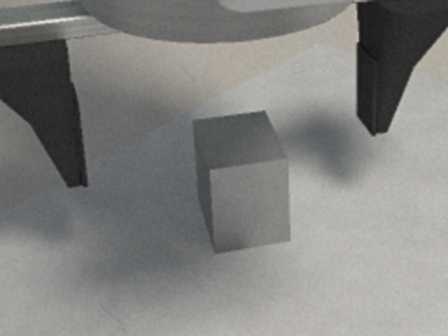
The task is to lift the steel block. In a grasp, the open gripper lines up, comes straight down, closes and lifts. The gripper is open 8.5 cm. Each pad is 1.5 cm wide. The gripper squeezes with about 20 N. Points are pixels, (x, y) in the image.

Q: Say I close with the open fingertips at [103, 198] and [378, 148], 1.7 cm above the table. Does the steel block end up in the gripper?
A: Yes.
